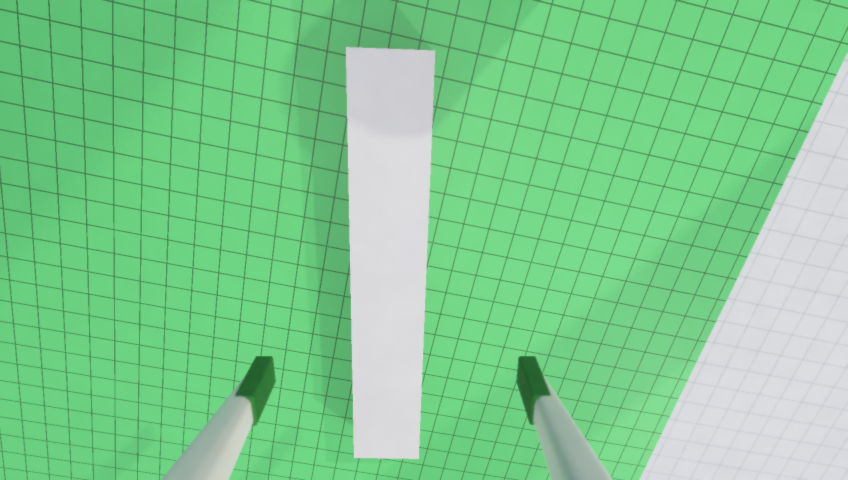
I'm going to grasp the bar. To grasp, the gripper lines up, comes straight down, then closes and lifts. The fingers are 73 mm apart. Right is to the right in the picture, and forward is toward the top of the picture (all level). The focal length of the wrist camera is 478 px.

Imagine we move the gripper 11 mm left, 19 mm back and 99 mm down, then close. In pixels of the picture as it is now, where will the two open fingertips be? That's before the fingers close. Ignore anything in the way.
[311, 283] and [455, 283]

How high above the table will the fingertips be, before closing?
8 mm

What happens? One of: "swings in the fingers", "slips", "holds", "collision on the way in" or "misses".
holds

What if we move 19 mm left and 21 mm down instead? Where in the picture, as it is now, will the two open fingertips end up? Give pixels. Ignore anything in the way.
[237, 332] and [450, 332]

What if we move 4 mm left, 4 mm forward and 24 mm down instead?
[280, 317] and [491, 318]
